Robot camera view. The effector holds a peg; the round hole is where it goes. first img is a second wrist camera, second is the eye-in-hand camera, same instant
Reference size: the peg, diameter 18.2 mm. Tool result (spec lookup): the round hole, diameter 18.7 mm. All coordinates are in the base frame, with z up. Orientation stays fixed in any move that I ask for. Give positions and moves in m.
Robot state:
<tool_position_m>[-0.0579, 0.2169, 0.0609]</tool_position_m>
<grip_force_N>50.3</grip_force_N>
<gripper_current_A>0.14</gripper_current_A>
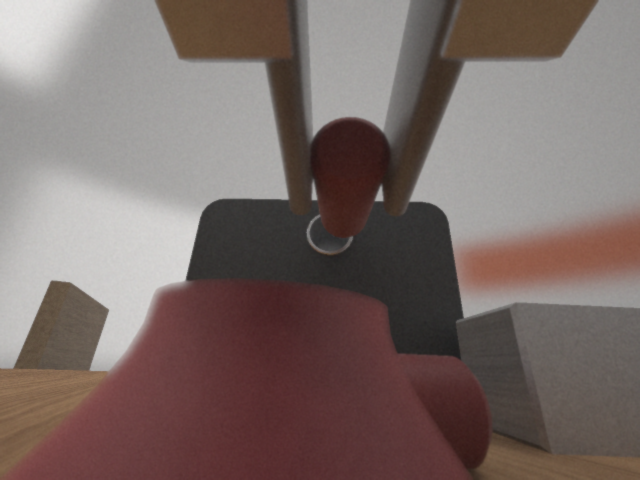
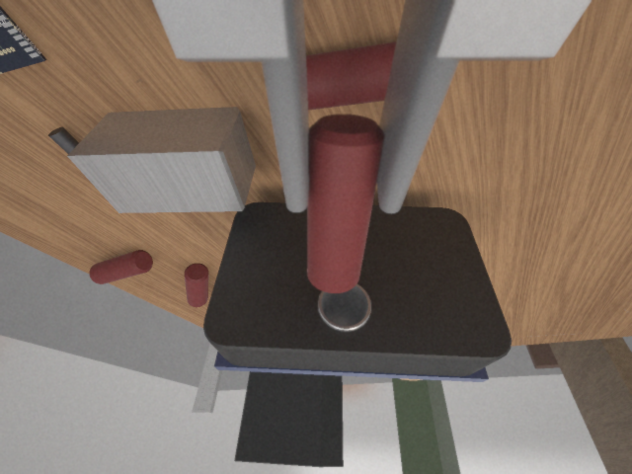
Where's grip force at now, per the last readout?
50.3 N
